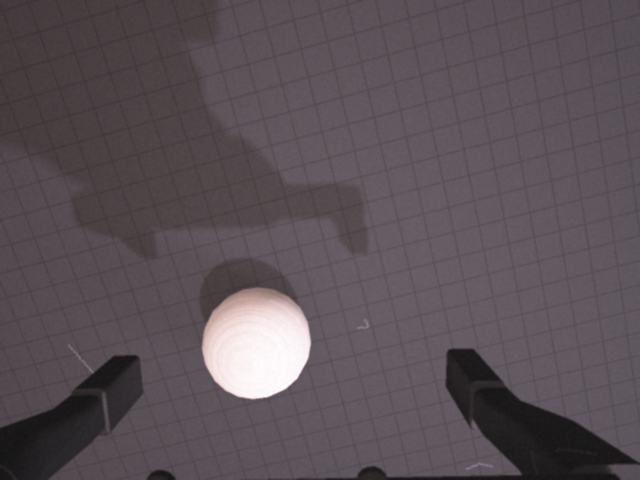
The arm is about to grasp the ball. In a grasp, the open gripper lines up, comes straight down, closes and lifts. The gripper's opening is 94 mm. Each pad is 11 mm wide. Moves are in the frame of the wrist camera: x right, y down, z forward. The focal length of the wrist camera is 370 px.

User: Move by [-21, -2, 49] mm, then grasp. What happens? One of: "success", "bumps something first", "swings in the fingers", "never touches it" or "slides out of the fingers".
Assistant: success

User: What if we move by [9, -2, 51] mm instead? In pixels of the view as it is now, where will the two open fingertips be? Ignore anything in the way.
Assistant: [217, 328] and [427, 324]

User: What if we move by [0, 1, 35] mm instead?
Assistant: [183, 346] and [416, 342]

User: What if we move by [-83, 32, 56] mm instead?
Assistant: [22, 399] and [225, 395]

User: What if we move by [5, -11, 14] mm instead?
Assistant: [177, 327] and [447, 322]

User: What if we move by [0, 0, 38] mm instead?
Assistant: [186, 340] and [414, 336]

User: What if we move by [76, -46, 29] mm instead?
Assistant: [373, 228] and [615, 222]
